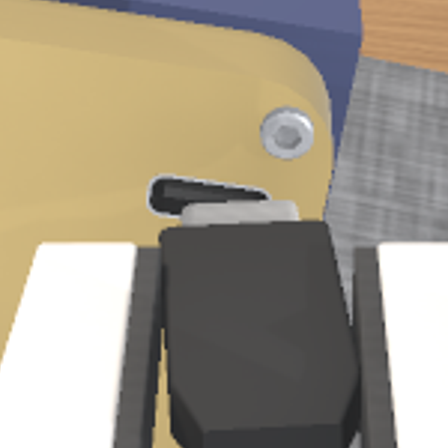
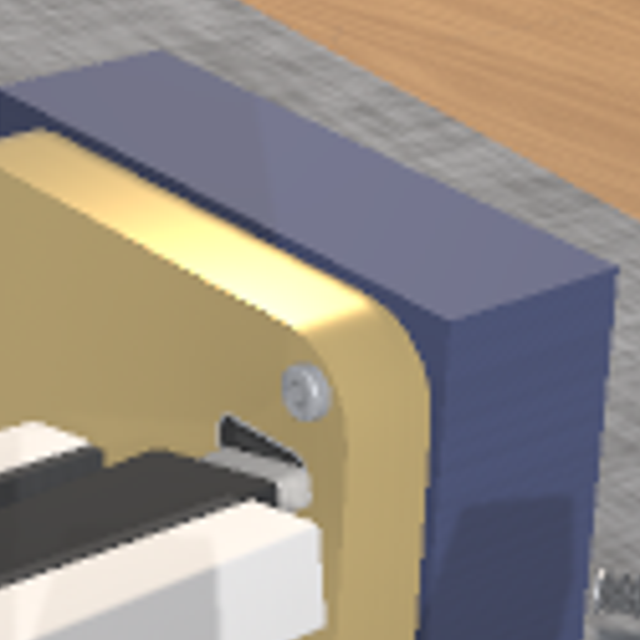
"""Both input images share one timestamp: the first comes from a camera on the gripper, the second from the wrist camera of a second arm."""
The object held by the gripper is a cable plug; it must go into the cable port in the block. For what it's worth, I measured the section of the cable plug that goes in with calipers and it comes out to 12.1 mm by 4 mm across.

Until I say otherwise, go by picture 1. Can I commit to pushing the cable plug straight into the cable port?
No. Tilt the cable plug's tail end 5.2° to the left, pivoting on its tip. Twist it 9.7° clockwise, as seen from its tail end. Shift the cable plug 3 mm to the left. Then slide it straight in.
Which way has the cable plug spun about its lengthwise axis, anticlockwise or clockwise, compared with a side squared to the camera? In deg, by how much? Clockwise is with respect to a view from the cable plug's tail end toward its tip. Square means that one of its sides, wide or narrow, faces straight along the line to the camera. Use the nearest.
6.6° clockwise
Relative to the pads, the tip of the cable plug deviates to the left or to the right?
Left
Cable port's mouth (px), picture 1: (209, 201)
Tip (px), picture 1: (239, 217)
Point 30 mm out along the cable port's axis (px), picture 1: (199, 371)
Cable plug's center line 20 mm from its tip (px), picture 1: (255, 328)
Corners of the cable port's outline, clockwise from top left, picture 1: (153, 175), (271, 192), (264, 228), (147, 211)
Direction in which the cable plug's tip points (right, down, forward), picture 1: [-0.09, -0.45, 0.89]
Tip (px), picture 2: (267, 475)
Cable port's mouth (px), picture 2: (261, 456)
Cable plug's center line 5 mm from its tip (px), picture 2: (229, 491)
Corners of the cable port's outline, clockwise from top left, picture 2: (221, 412), (305, 460), (302, 501), (220, 452)
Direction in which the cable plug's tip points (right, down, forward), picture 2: [0.65, -0.28, 0.71]
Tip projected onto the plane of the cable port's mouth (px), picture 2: (283, 470)
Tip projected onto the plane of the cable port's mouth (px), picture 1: (239, 207)
